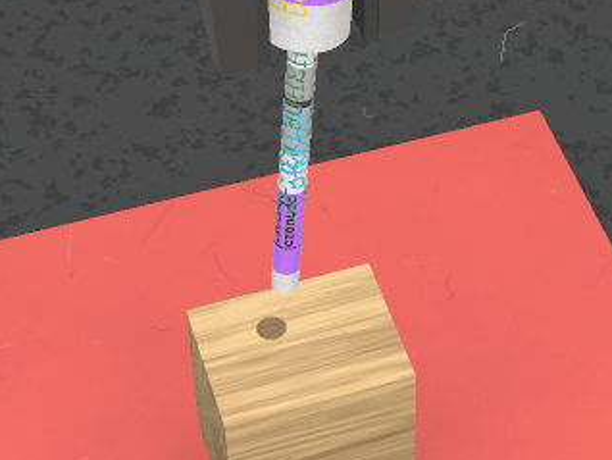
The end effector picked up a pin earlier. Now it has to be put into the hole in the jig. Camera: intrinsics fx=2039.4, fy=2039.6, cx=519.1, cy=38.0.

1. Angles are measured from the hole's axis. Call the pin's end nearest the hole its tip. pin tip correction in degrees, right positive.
6
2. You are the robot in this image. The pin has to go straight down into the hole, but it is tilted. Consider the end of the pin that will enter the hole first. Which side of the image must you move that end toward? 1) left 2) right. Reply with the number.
2
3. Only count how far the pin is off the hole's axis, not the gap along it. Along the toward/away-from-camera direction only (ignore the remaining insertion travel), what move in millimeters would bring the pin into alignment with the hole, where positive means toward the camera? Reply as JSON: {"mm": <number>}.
{"mm": -8.2}
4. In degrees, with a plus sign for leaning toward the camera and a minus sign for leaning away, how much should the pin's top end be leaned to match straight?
+8°
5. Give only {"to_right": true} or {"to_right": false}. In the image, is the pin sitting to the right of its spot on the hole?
{"to_right": true}
